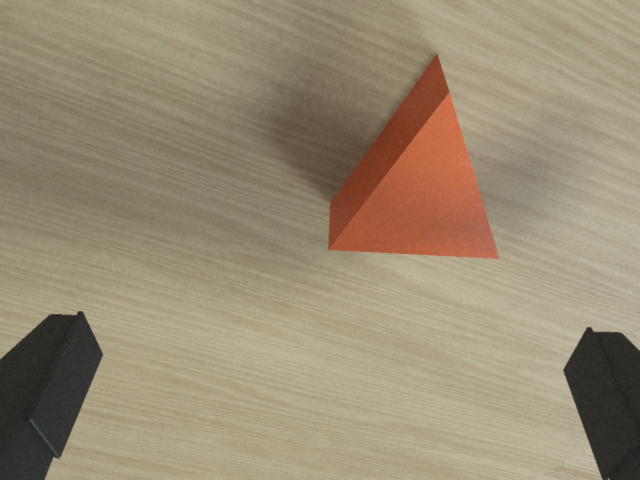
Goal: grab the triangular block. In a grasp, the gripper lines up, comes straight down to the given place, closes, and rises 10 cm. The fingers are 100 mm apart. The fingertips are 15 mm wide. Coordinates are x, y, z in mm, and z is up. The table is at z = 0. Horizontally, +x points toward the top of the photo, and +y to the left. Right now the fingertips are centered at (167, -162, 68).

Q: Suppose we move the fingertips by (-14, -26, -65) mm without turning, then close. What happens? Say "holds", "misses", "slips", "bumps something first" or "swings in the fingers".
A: holds
